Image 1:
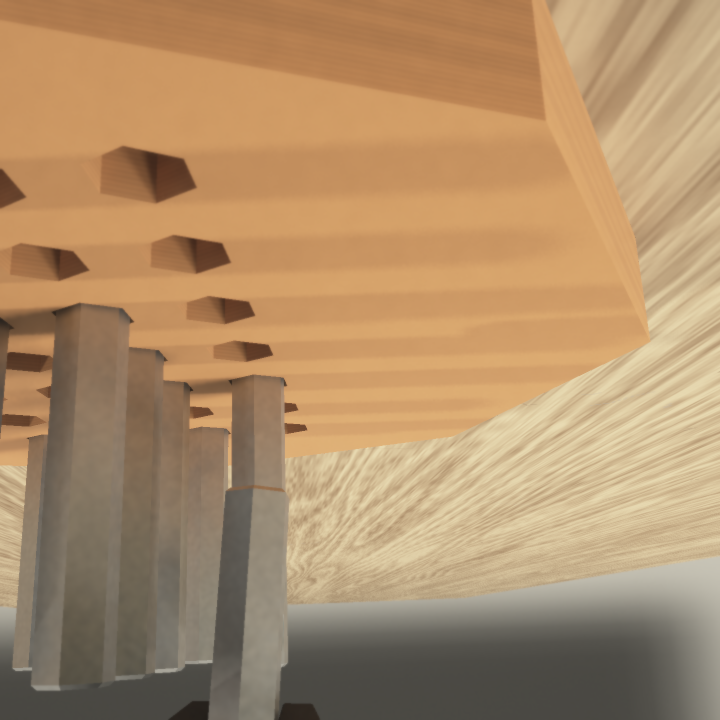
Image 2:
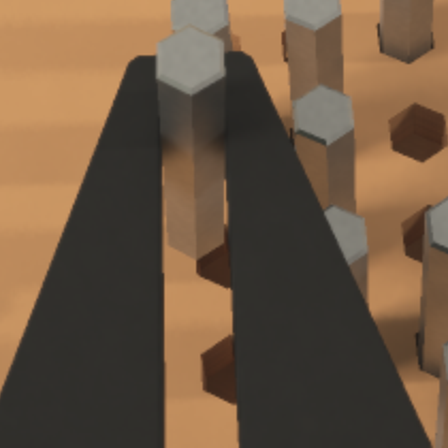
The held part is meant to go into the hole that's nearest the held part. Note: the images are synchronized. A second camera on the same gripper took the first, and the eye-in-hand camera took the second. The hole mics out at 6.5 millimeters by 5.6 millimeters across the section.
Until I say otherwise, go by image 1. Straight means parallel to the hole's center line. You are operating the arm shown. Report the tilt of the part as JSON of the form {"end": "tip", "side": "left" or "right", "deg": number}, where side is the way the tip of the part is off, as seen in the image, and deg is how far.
{"end": "tip", "side": "right", "deg": 4}
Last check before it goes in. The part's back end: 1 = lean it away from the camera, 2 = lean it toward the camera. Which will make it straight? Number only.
1
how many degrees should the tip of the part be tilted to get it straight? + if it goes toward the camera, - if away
+2°
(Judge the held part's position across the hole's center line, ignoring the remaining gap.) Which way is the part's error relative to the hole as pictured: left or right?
Right
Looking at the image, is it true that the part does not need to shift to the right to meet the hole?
Yes
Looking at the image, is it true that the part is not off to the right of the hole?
No
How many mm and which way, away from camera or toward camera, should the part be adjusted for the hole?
3.2 mm away from the camera.
